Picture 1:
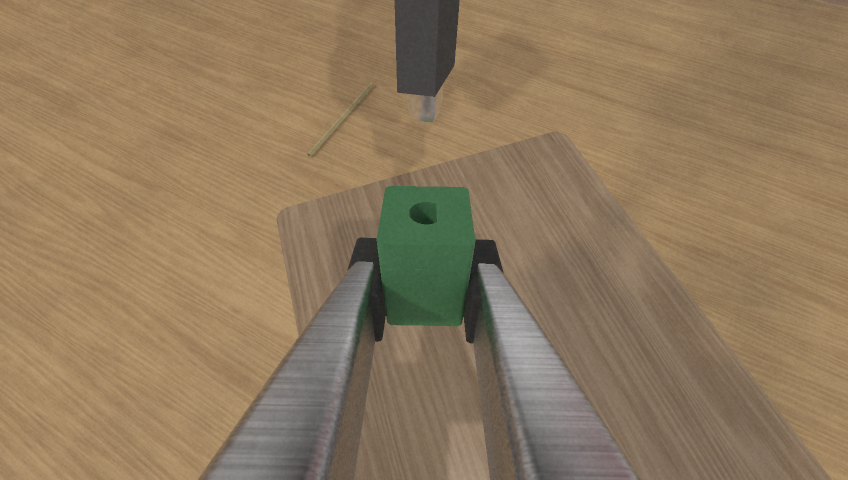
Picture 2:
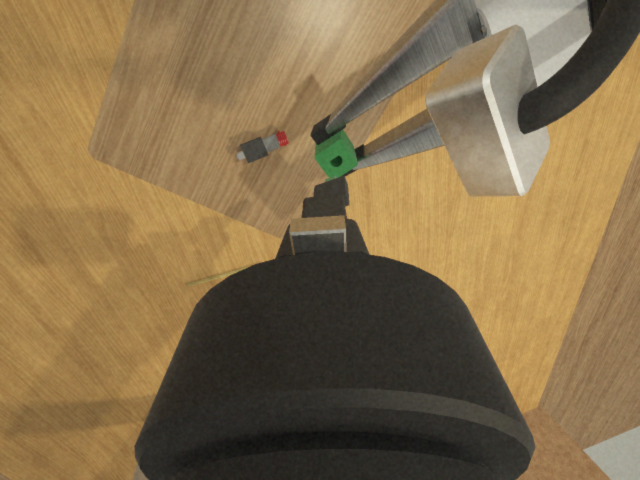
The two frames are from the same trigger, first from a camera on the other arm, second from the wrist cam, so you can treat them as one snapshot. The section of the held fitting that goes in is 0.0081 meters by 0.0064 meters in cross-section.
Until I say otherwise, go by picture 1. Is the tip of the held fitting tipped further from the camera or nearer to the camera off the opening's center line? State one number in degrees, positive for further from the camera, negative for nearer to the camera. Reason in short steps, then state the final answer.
If it were straight, the held fitting would be seen about 66° from end-on
It's seen about 68° from end-on
Its back end leans 68 - 66 = 2° further from the camera, so its tip points nearer to the camera
Final answer: -2
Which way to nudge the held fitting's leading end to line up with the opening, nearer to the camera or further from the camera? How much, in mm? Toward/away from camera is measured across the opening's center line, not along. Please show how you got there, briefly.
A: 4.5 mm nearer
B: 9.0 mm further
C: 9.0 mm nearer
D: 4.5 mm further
Picture 1: tip at (427, 115), opening at (426, 212)
Picture 2: tip at (331, 179), opening at (336, 161)
Let g be the gap along the axis, d the offset away from picture 1's camera, and s the offset to the right in picture 1
s ≈ -0.1 mm
In picture 1 it looks 19.6 mm out along the axis: 0.77 g + 0.64 d = 19.6
In picture 2 it looks -3.9 mm across the axis (right is positive): -0.87 d - 0.48 s = -3.9
Solving: g = 21.7 mm, d = 4.5 mm
Final answer: A
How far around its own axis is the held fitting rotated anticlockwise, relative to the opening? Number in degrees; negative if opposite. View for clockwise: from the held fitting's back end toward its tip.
-13
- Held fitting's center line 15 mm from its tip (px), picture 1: (430, 29)
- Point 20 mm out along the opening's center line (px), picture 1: (427, 133)
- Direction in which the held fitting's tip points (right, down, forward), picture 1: [-0.02, 0.74, 0.68]
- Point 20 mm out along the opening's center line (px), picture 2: (337, 174)
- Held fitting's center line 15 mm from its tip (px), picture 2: (331, 191)
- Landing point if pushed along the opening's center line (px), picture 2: (330, 165)
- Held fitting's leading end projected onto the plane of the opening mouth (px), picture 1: (426, 201)
